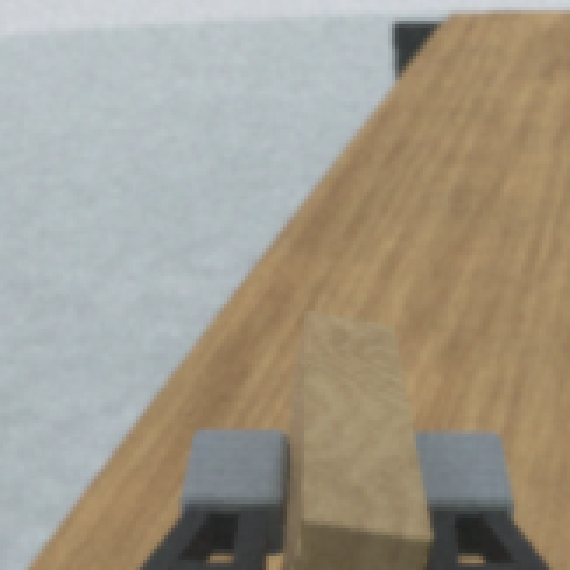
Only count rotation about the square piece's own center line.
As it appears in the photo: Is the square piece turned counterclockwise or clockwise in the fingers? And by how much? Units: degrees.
clockwise, 11 degrees
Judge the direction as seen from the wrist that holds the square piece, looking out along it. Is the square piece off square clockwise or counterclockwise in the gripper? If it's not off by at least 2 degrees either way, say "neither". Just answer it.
clockwise
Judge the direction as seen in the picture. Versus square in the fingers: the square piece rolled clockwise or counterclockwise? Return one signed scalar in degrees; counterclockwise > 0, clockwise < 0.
-11
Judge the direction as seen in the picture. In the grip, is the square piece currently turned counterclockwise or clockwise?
clockwise
